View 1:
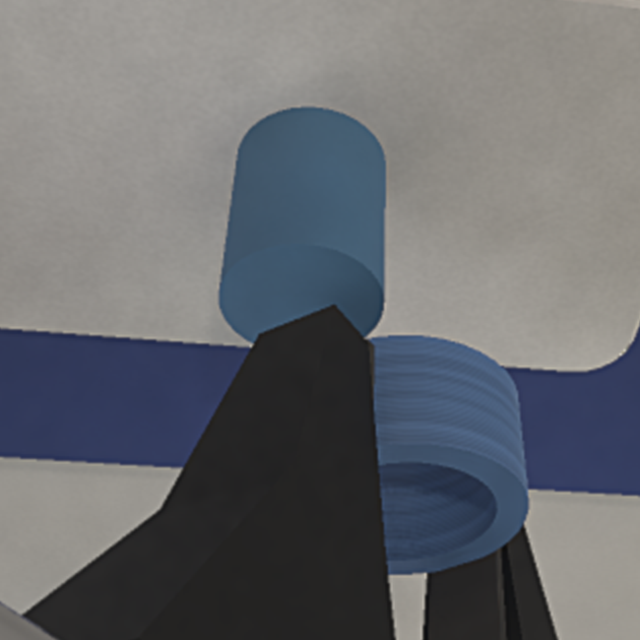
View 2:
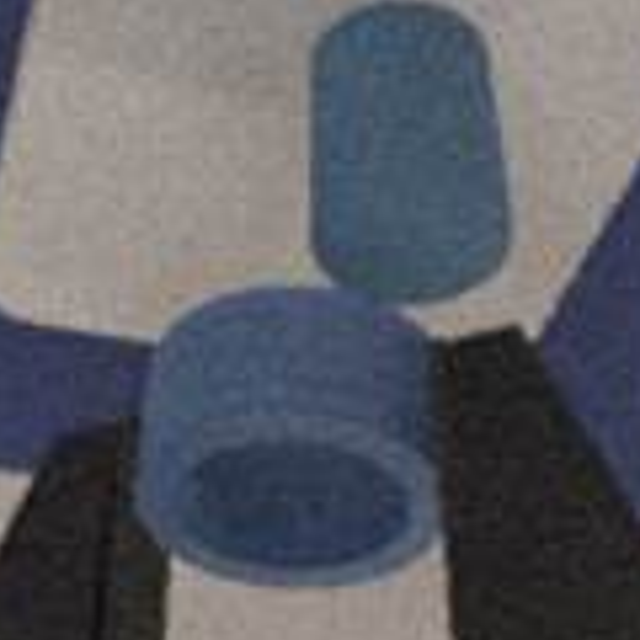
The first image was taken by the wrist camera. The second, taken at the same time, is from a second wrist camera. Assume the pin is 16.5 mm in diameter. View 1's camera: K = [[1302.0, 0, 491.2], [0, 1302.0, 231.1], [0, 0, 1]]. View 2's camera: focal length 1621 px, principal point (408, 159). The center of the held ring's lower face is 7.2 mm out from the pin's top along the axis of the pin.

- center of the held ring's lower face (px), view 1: (399, 406)
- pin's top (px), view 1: (301, 302)
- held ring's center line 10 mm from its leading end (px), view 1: (402, 492)
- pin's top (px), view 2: (412, 240)
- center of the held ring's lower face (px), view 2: (301, 377)
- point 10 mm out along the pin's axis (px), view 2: (419, 336)
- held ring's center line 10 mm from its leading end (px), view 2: (293, 482)
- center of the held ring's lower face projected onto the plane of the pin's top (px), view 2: (300, 309)
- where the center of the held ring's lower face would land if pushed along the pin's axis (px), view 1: (399, 351)
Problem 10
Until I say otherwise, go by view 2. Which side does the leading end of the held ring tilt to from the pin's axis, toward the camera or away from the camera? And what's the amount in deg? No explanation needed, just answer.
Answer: toward, 1 deg
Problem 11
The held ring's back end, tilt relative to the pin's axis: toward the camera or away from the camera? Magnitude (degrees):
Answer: away, 1 deg
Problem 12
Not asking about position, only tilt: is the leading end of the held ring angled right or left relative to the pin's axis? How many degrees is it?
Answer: right, 3 deg
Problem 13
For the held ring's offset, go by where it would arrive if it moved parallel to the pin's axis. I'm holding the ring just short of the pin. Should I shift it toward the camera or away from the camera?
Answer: I should shift it toward the camera.
